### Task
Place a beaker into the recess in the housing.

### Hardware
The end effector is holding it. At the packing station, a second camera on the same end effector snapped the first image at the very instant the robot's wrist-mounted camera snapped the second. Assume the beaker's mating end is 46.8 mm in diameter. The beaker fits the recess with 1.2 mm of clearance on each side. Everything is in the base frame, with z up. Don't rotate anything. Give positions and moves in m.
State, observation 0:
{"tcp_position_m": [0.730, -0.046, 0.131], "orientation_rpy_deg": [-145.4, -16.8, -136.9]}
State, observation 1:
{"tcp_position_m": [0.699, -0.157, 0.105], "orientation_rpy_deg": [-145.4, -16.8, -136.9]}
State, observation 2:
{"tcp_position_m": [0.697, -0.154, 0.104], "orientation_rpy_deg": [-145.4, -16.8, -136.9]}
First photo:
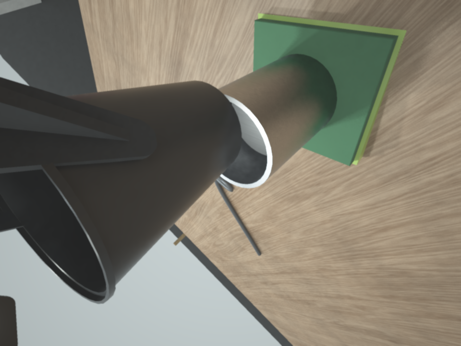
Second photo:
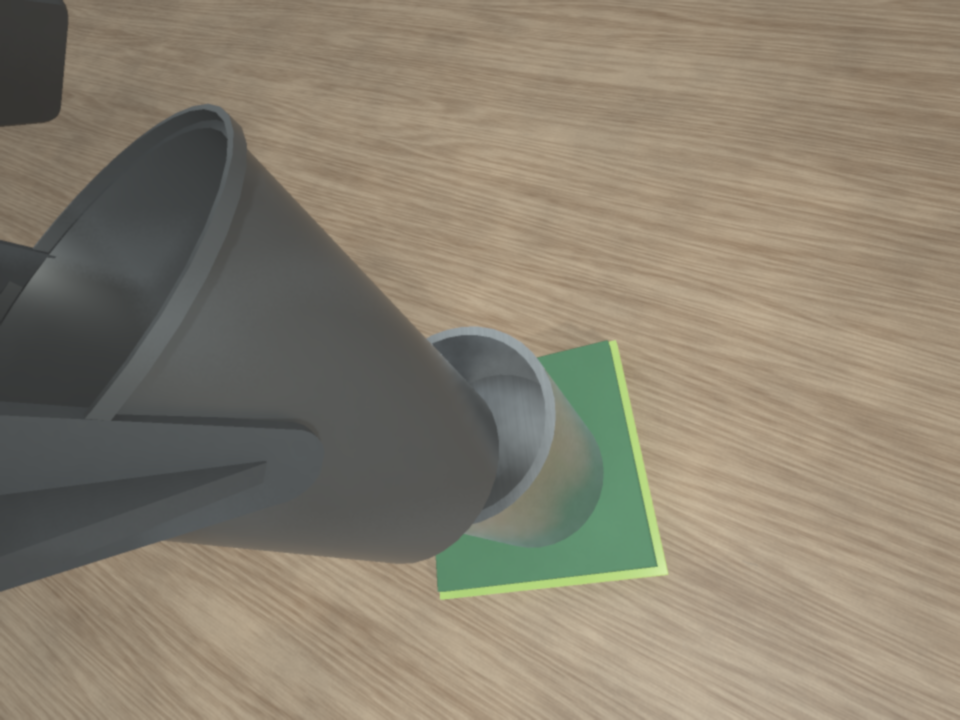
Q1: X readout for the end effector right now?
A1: 0.697

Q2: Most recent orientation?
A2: [-145.4, -16.8, -136.9]

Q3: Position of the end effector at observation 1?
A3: [0.699, -0.157, 0.105]
